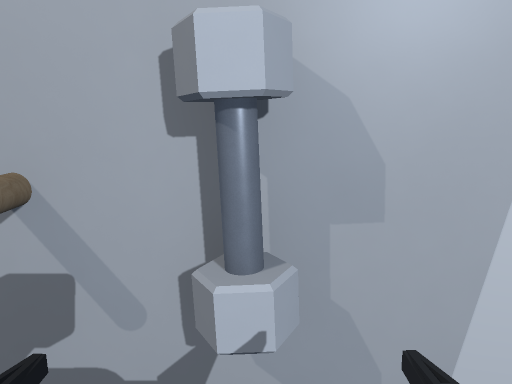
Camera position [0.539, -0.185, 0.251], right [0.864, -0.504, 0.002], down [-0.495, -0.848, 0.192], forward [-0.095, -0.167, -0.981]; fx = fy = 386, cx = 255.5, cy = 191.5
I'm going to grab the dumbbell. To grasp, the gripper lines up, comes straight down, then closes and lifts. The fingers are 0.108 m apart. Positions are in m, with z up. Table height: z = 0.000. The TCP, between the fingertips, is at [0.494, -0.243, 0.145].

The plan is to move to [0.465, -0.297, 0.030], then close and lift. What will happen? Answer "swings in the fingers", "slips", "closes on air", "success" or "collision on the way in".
slips

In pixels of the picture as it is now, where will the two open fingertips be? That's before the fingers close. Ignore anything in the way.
[158, 334] and [329, 333]

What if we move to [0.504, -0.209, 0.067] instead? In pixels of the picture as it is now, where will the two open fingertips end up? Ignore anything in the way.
[107, 198] and [329, 196]
